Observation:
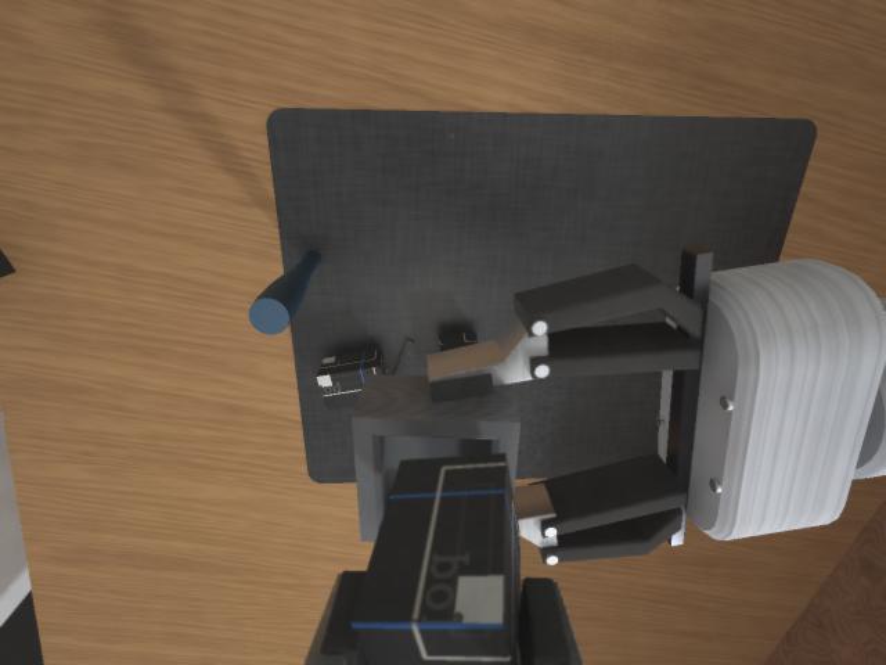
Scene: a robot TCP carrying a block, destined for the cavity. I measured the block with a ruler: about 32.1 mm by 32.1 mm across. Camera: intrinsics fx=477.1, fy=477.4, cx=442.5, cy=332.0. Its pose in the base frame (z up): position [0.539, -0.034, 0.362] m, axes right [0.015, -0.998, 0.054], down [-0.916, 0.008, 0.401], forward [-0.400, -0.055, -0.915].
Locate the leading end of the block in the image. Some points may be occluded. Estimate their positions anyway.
(461, 496)

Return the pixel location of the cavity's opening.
(435, 486)

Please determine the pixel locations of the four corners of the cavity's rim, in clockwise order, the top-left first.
(378, 439), (492, 443), (486, 529), (382, 525)

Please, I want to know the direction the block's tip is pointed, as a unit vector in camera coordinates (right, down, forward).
[0.13, -0.44, 0.89]

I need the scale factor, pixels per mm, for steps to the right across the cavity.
3.0

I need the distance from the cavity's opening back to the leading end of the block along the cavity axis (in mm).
7.2 mm

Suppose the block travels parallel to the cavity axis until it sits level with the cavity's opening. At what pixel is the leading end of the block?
(461, 480)

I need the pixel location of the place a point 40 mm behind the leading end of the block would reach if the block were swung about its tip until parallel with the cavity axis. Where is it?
(462, 618)

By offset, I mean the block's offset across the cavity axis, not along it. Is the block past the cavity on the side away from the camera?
No

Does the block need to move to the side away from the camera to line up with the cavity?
Yes

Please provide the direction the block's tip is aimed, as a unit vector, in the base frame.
[0.05, -0.18, -0.98]

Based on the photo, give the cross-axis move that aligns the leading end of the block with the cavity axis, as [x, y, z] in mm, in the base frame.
[-2.9, 8.6, -0.7]

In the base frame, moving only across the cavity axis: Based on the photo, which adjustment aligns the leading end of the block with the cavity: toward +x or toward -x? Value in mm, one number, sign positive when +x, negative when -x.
-2.9

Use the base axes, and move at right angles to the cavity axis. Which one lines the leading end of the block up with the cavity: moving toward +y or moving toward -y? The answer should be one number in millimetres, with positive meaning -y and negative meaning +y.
-8.6

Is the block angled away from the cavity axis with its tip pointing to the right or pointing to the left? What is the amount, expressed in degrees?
right, 6°

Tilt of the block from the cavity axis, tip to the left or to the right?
right

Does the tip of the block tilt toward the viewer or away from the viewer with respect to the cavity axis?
toward

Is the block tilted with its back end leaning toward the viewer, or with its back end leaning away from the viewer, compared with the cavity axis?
away

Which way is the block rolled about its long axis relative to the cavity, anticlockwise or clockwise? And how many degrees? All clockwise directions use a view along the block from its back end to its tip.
anticlockwise, 12°

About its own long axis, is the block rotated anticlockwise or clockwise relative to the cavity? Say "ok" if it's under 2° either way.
anticlockwise

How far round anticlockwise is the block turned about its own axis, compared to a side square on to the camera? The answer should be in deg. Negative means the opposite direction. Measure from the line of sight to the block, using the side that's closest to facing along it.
+16

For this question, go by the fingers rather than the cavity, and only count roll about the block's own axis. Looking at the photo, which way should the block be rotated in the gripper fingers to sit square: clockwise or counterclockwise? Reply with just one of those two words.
clockwise

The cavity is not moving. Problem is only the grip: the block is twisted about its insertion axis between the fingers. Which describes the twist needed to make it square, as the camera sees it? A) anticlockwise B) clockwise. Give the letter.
B

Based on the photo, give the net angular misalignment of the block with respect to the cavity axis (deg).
6°
